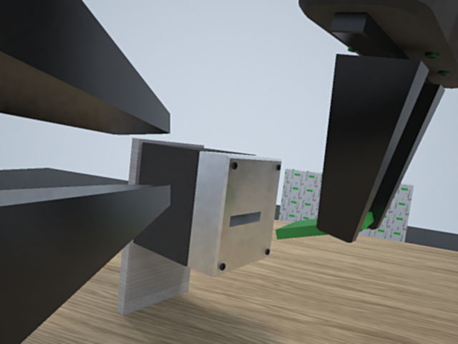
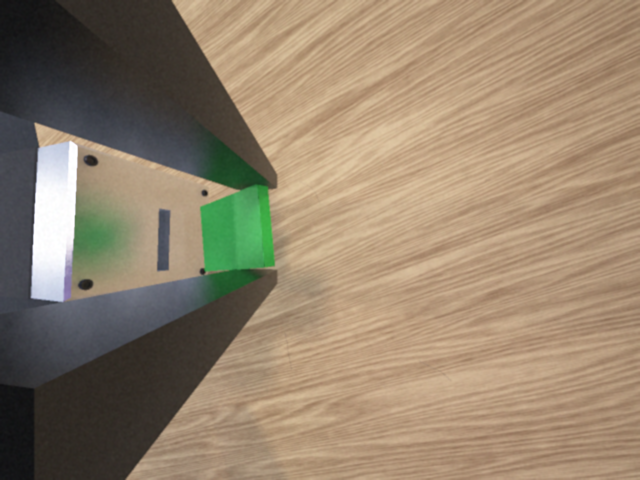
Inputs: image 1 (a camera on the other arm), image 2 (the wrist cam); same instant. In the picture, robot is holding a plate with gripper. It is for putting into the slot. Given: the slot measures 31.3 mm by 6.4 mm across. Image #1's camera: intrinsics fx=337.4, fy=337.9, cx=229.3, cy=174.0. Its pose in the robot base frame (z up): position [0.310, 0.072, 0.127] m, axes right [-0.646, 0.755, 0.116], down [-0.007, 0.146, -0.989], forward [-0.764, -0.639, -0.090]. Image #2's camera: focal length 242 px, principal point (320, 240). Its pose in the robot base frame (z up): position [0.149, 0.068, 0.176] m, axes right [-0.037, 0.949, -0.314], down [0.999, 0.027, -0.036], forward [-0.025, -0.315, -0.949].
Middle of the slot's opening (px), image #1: (246, 218)
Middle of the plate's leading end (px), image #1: (287, 229)
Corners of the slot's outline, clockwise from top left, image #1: (230, 216), (261, 211), (259, 221), (229, 227)
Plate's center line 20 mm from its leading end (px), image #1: (322, 225)
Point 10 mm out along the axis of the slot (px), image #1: (259, 222)
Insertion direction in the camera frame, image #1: [-0.78, -0.15, 0.61]
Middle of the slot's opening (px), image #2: (163, 239)
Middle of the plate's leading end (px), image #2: (207, 238)
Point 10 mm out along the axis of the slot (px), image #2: (179, 239)
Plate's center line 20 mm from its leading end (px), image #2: (231, 233)
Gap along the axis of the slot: 28.0 mm
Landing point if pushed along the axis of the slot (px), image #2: (163, 239)
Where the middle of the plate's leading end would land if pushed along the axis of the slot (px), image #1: (246, 218)
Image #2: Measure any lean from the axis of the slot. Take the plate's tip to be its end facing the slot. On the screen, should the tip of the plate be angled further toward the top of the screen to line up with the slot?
Yes
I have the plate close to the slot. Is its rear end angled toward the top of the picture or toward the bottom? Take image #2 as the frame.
Top
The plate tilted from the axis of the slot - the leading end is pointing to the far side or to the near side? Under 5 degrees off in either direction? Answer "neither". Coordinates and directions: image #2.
Far side
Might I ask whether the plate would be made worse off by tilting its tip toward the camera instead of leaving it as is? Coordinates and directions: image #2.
No
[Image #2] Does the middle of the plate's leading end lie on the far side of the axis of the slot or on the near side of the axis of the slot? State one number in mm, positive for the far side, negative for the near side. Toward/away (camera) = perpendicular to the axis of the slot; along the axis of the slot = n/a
-0.4
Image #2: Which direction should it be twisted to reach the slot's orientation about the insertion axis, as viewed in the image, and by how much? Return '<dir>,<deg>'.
clockwise,2
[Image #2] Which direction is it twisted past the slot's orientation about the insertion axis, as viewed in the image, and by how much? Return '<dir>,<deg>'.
counterclockwise,2
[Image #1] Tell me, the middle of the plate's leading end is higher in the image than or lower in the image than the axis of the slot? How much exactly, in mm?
0.5 mm higher
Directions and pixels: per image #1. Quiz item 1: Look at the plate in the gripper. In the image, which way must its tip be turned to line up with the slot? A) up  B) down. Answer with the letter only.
A
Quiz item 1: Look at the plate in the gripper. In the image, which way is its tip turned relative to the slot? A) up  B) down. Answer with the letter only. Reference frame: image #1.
B
